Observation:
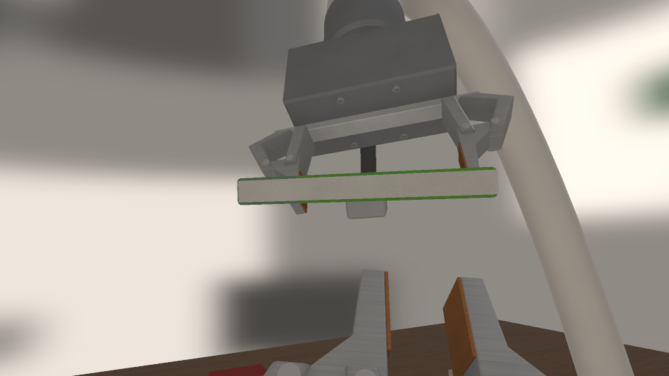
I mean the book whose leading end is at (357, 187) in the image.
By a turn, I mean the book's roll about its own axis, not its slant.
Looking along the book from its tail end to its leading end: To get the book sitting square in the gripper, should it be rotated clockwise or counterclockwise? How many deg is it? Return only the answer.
clockwise, 6.9°
